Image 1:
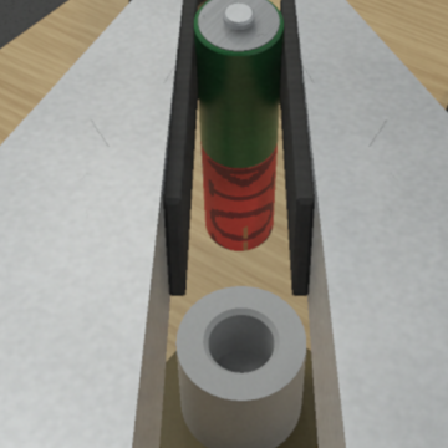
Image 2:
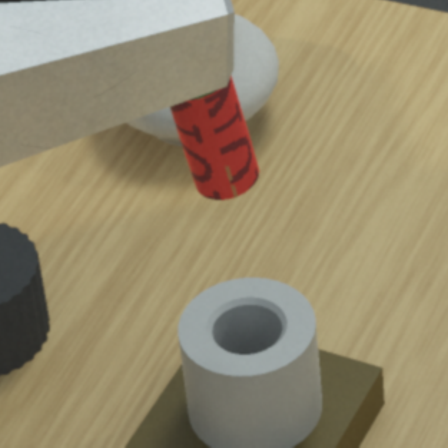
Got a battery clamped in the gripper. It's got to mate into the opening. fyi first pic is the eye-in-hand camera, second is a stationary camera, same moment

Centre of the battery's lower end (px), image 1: x=239, y=222
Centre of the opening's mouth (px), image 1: x=241, y=340
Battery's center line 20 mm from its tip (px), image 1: x=239, y=144
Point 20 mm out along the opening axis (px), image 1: x=241, y=270
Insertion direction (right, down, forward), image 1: [0.00, 0.77, 0.64]
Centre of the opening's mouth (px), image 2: x=246, y=325
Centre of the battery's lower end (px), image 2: x=227, y=178
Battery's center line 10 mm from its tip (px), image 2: x=213, y=132
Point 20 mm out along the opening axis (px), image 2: x=237, y=237
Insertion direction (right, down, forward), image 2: [0.06, 0.79, 0.61]
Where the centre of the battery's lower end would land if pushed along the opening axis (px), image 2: x=243, y=324
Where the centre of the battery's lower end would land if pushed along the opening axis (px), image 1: x=239, y=342
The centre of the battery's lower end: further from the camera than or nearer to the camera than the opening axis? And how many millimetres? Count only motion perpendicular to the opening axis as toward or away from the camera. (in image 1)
Nearer, 0.5 mm
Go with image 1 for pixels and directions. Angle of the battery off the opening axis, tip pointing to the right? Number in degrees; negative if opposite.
0
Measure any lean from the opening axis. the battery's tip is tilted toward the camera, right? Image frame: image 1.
no
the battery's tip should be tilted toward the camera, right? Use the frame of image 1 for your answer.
yes
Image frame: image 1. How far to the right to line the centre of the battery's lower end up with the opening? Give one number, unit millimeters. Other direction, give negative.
+0.3
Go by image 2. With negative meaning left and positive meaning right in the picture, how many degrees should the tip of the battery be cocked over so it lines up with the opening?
-8°
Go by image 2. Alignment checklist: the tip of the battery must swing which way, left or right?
left
